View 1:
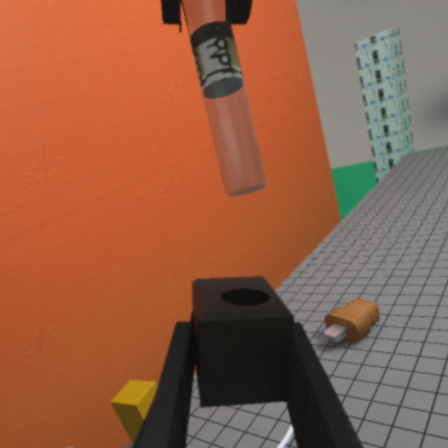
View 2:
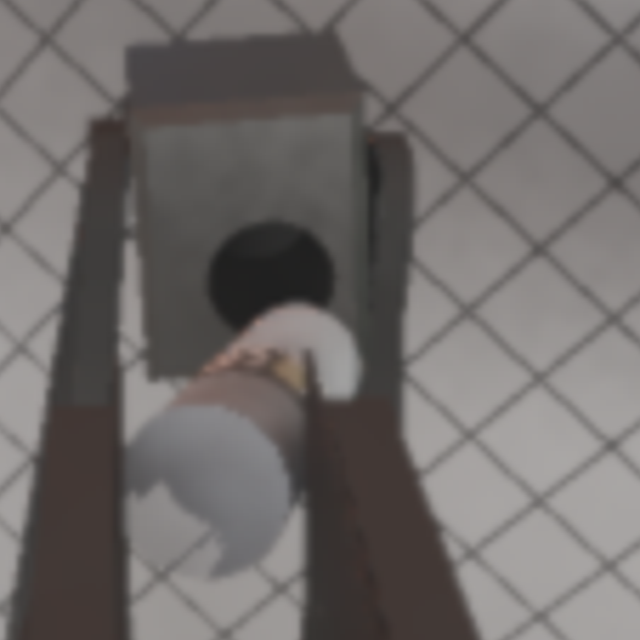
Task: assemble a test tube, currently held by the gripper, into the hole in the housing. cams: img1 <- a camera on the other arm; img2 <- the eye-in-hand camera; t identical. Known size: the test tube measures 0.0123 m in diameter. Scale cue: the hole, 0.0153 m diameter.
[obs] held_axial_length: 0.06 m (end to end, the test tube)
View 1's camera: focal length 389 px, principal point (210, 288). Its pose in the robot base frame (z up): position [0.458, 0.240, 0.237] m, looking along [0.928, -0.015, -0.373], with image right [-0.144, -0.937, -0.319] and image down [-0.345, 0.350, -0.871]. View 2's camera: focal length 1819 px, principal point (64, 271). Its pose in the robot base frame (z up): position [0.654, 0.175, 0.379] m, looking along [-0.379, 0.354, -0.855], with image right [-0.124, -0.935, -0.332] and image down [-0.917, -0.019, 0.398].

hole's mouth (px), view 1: (245, 296)
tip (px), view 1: (246, 191)
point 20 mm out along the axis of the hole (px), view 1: (246, 233)
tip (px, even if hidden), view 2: (299, 365)
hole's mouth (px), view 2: (271, 281)
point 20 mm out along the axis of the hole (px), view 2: (286, 351)
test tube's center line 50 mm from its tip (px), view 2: (224, 463)
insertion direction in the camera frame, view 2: [0.02, -0.37, 0.93]
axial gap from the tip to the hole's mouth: 31.6 mm
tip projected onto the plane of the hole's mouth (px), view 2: (272, 252)
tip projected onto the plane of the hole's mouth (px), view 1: (244, 292)
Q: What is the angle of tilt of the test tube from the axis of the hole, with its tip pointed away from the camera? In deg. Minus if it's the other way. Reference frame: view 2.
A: 18
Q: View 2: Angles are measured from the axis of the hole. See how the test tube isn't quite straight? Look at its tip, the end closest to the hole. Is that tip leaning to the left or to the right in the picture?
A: Right
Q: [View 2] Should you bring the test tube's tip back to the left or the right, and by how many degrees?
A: The left, 8°
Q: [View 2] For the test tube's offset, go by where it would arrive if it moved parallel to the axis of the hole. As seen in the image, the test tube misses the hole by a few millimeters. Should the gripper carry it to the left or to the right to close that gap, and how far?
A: To the left, 1.0 mm
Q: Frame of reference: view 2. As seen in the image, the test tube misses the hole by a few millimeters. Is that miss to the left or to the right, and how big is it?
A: To the right, 1.0 mm
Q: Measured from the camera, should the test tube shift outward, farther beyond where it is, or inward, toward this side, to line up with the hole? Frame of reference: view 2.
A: Outward
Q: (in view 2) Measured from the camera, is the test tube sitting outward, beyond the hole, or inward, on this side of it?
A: Inward
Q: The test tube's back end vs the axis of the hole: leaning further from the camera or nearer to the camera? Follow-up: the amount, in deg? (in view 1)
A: further, 14°
